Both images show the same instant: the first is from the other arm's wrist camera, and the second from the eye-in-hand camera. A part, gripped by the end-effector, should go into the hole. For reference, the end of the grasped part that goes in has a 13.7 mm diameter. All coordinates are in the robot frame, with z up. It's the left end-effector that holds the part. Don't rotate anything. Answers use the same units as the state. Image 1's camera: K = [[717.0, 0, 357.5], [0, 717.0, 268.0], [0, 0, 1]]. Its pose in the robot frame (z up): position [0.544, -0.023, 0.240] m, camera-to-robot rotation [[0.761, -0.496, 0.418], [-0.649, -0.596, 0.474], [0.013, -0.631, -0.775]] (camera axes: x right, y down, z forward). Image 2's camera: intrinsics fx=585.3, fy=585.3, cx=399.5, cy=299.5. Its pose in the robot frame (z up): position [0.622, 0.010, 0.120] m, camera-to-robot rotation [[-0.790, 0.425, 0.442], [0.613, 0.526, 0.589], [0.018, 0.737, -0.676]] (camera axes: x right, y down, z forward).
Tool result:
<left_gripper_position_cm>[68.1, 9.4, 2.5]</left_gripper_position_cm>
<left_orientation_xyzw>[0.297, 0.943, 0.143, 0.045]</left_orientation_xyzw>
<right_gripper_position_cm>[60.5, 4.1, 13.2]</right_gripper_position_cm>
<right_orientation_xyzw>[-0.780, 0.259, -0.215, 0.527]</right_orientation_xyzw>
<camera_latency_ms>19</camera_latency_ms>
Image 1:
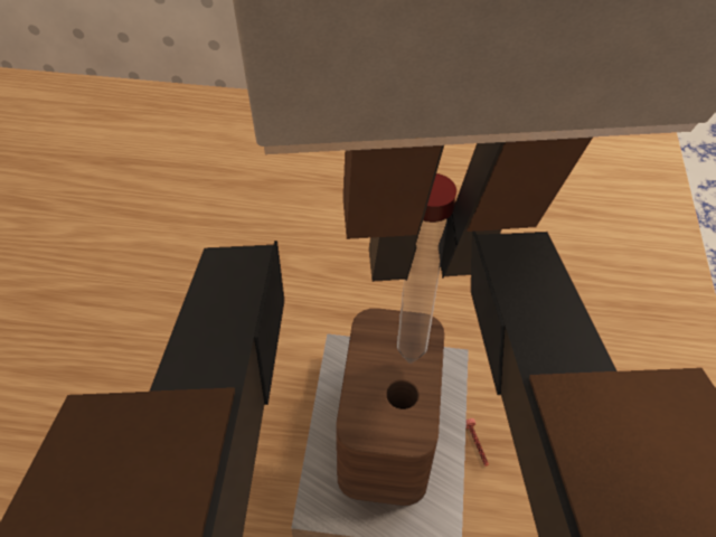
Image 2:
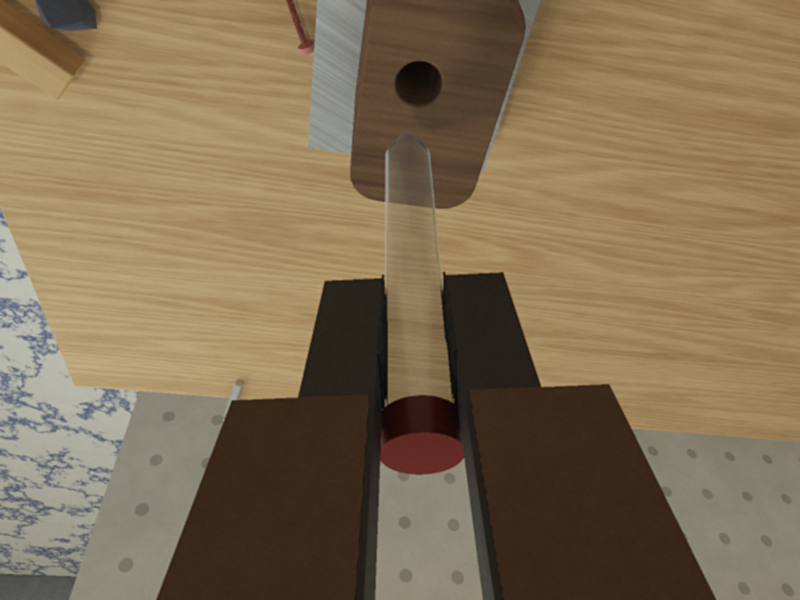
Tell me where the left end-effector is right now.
[68.1, 9.4, 2.5]
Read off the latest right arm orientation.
[-0.780, 0.259, -0.215, 0.527]
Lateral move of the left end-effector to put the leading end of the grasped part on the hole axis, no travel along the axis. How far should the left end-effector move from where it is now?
[-1.0, -0.7, 0.0]
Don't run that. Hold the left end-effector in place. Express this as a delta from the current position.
[0.0, 0.0, 0.0]
